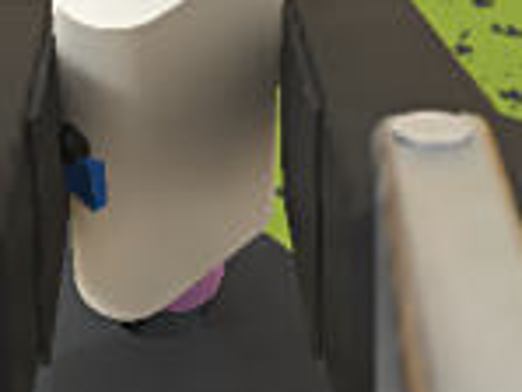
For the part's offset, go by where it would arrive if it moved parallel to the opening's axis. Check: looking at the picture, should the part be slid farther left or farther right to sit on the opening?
Farther left
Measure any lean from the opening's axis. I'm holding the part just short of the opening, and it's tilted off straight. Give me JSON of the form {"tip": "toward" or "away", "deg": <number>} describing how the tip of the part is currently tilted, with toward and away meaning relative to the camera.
{"tip": "away", "deg": 6.5}
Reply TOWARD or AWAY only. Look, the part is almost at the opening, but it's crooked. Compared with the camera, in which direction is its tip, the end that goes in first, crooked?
AWAY
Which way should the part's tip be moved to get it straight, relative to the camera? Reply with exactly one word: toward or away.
toward
